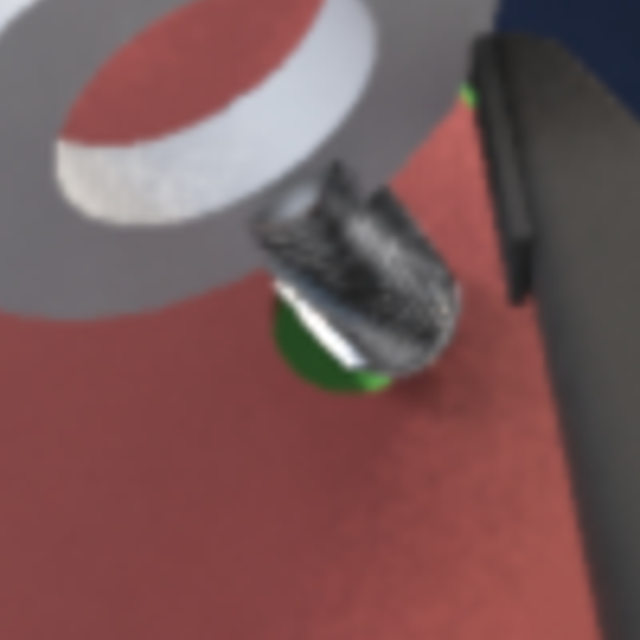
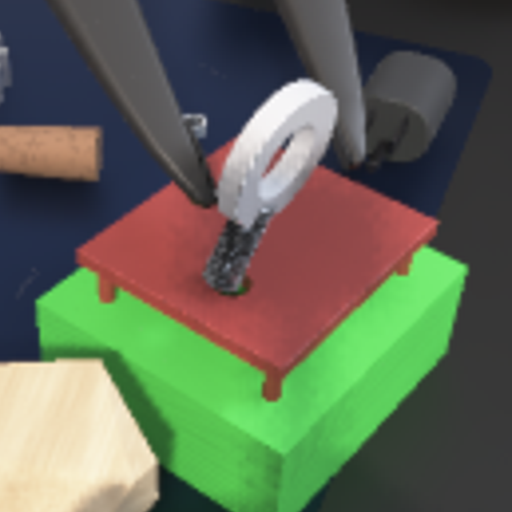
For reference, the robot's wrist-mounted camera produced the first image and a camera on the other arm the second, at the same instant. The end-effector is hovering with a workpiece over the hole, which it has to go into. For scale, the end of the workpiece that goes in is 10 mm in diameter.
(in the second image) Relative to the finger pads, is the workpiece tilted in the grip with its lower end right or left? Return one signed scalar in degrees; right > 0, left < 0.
-21

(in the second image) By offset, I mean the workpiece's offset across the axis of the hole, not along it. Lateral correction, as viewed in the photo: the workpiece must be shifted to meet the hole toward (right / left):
Right

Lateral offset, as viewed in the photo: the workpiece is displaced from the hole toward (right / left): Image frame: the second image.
Left

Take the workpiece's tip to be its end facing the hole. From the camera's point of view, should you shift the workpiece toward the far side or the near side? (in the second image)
The far side

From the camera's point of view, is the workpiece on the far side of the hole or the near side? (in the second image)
The near side

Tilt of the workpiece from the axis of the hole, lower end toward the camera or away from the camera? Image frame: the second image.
toward
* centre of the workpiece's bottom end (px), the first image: (394, 310)
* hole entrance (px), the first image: (344, 320)
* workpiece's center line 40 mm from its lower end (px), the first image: (188, 53)
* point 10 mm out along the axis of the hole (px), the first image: (350, 260)
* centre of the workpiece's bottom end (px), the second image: (219, 281)
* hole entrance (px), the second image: (231, 283)
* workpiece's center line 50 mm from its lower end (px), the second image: (297, 114)
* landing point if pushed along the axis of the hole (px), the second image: (219, 286)
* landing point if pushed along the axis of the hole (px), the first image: (393, 320)
